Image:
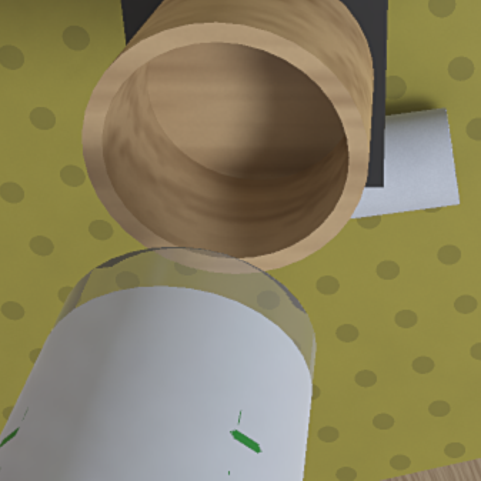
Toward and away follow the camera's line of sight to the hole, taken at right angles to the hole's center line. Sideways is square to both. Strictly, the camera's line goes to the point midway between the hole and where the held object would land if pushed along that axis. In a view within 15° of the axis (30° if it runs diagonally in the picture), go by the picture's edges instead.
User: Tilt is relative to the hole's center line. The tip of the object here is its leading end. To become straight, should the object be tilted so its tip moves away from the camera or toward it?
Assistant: It should be tilted so its tip moves away from the camera.

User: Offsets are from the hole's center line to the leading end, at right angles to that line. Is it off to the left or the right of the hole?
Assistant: right

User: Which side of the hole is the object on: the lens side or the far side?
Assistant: the far side

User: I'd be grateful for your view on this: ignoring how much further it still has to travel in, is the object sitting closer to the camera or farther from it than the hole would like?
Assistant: farther

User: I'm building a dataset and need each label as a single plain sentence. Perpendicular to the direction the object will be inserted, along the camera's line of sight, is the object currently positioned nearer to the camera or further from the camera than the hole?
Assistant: It is positioned further from the camera.

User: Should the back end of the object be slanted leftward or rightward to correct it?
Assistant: It should be slanted leftward.

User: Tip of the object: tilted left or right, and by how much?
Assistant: Left by 2°
